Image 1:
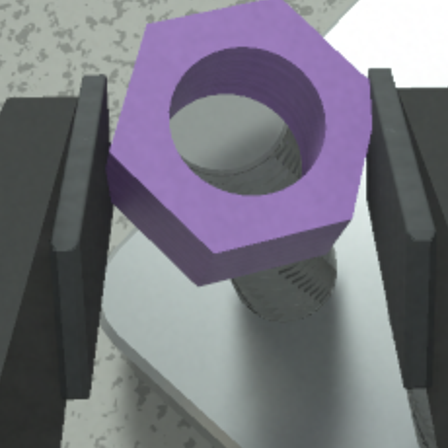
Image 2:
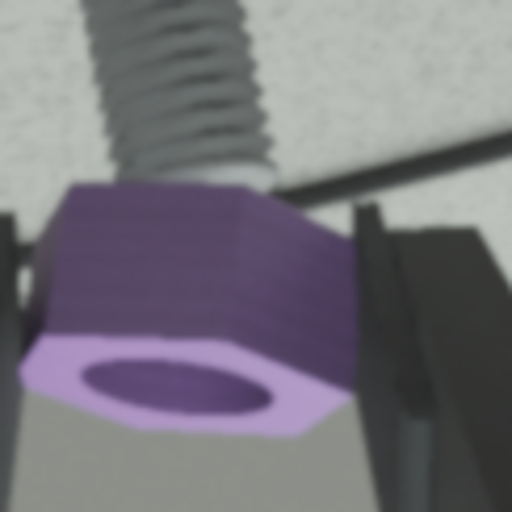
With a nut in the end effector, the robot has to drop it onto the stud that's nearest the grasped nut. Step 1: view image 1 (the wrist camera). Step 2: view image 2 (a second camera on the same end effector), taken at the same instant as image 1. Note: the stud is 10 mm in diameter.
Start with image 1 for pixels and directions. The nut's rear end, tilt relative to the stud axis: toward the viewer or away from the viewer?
Toward

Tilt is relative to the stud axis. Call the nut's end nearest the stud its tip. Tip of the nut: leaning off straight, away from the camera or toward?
Away

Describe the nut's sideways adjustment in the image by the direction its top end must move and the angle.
Left, 15°

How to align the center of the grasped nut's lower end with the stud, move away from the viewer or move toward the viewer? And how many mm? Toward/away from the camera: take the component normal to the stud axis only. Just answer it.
Away, 5.9 mm

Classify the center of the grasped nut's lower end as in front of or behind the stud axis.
In front
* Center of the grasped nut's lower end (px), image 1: (229, 163)
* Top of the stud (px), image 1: (225, 113)
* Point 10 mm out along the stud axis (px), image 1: (200, 49)
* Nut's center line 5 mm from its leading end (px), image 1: (239, 138)
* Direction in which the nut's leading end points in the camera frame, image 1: [-0.17, 0.40, 0.90]
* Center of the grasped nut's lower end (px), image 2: (197, 237)
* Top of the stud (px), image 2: (198, 192)
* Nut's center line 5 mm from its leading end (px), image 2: (185, 325)
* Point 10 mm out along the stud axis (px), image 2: (231, 361)
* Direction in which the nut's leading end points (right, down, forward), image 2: [0.12, -0.92, 0.38]
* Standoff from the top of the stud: 4.1 mm
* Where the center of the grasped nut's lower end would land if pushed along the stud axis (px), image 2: (183, 165)
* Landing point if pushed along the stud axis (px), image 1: (238, 186)
